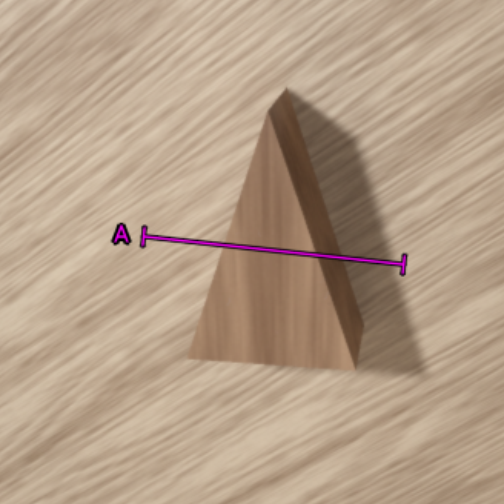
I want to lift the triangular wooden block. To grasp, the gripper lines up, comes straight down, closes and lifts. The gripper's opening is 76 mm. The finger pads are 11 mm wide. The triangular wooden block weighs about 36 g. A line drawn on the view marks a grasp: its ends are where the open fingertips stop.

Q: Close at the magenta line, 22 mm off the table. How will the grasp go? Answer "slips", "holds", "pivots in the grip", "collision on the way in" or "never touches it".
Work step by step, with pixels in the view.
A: Open fingertips: (143, 236) and (403, 264)
Way in: clear.
The fingers overlap it by 9 mm from their tips.
Width at the pads: 32 mm
Once gripped, the pads press on it about 20° from head-on.
Weight: about 36 g
Center of mass: (279, 267), 7 mm horizontally from the middle of where it's gripped
The pads can hold that.
Answer: holds
